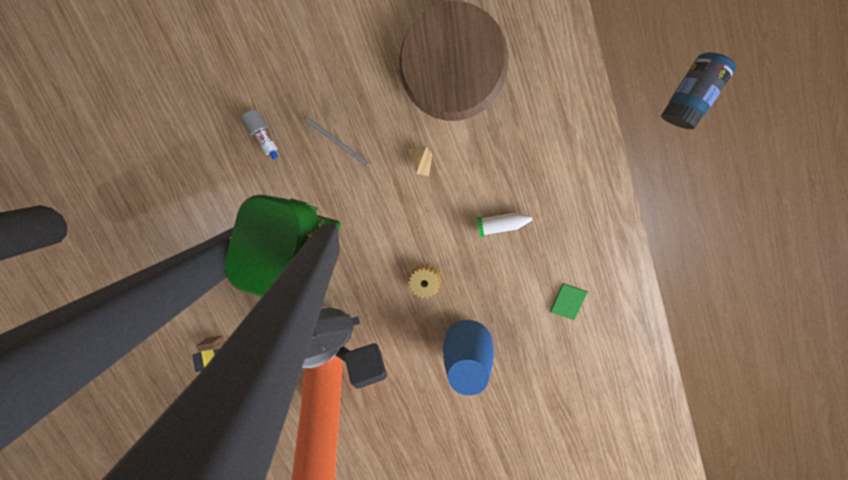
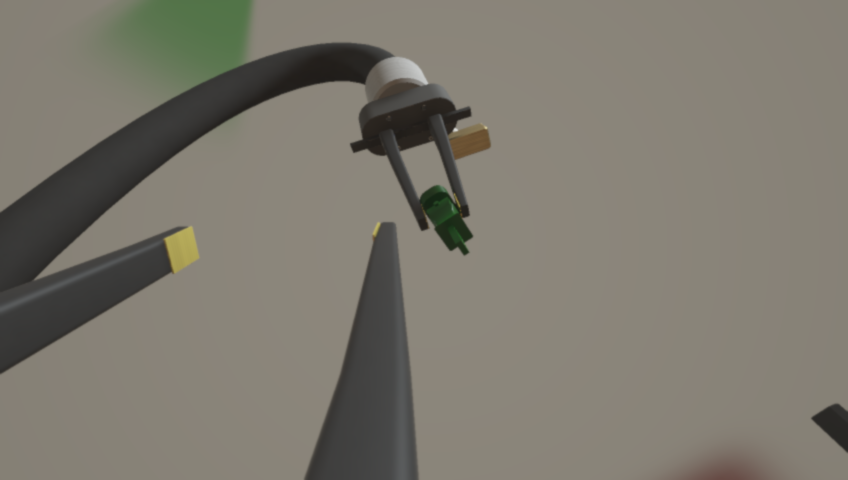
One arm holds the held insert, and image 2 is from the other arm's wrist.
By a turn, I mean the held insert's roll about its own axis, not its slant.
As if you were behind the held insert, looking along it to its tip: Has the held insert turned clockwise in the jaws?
yes
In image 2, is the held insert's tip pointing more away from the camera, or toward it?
toward
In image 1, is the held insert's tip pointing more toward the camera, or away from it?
away
